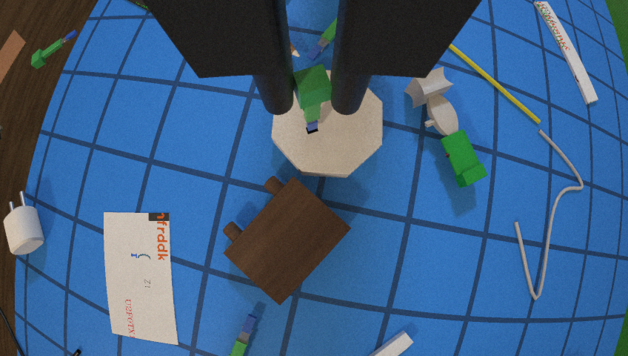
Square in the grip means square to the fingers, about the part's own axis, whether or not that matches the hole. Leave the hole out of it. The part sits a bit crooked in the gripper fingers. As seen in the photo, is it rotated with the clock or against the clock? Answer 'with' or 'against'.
against
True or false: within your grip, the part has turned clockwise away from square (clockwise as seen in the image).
False
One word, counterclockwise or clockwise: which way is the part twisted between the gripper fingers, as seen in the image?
counterclockwise
